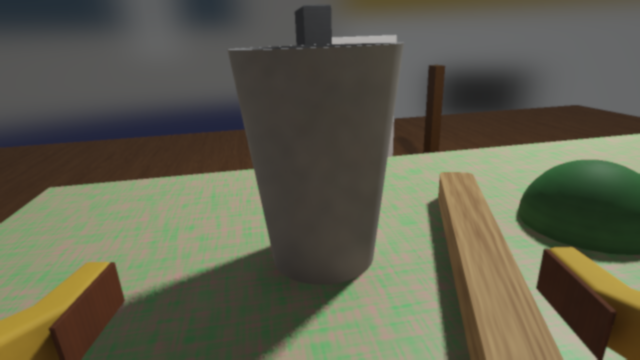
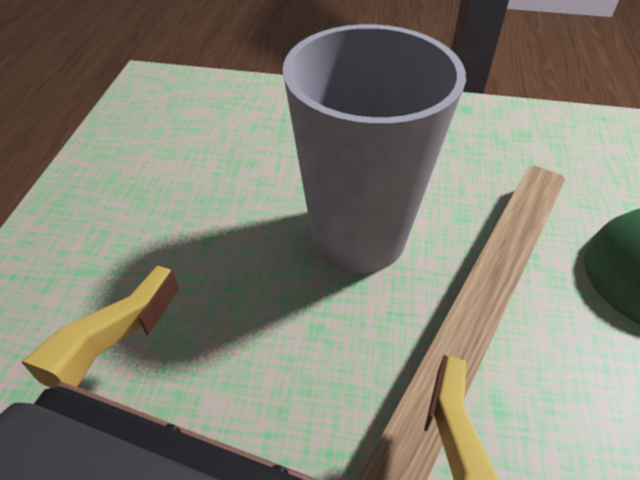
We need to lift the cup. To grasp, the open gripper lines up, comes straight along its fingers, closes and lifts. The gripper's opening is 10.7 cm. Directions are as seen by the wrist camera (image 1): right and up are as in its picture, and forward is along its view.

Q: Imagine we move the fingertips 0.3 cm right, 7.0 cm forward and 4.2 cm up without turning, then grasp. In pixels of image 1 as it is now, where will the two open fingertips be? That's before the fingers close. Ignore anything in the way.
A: [210, 143] and [453, 134]

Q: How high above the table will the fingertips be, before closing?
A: 6.5 cm

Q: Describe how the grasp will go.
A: It's held firmly, and lifts cleanly.
